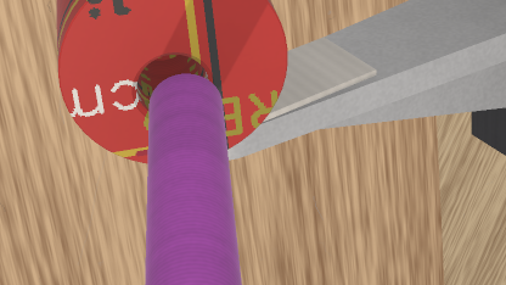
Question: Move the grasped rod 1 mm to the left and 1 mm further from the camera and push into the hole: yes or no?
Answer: No. Swing the grasped rod's tail end 5° to the right and 3° further from the camera, pivoting on its tip. Then make that move, and push it straight in.
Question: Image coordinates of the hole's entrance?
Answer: [173, 89]
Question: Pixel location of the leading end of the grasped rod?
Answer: [185, 101]
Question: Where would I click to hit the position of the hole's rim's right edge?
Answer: [208, 81]
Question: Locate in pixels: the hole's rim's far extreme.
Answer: [180, 119]
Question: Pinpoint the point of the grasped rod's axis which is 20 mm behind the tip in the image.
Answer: [188, 179]
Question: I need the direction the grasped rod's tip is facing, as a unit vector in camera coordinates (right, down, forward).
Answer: [0.00, -0.39, 0.92]
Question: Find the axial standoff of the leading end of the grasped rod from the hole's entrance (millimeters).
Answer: 5
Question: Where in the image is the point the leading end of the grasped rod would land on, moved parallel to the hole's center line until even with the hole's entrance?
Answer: [181, 83]
